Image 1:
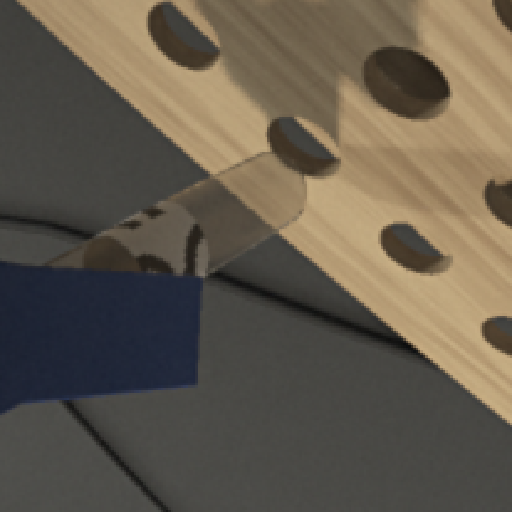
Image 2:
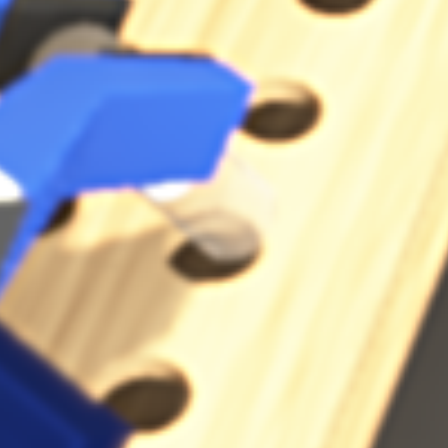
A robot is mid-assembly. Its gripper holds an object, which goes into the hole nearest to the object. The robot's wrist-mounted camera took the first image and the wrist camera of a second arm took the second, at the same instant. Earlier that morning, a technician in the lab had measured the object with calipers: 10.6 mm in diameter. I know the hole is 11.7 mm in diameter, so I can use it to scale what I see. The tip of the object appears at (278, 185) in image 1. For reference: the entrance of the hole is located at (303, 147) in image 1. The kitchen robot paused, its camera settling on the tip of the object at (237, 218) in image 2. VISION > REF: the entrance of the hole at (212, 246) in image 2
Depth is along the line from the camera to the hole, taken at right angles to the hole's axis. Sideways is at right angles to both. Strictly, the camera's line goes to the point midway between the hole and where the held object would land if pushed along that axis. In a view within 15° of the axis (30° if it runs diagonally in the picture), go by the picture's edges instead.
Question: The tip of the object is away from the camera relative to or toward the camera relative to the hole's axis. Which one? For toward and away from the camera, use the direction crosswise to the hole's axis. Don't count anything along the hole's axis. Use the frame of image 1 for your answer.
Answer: away
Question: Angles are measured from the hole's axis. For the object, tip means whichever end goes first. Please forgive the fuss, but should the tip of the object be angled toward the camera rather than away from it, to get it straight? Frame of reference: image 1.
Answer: Yes
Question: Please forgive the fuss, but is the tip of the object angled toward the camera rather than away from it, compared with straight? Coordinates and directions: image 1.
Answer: No
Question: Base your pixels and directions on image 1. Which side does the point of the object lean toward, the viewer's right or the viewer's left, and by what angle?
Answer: The viewer's right, 20°
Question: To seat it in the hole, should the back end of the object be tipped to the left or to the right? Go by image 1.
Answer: right
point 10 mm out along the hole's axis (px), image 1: (271, 200)
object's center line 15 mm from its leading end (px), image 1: (209, 224)
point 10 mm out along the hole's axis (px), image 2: (207, 190)
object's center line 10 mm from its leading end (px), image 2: (204, 188)
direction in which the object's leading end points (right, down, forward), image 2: [0.26, 0.26, 0.93]
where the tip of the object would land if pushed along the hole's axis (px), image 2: (240, 247)
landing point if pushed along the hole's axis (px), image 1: (295, 159)
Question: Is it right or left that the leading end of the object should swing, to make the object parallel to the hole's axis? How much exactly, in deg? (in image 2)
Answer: 20° left
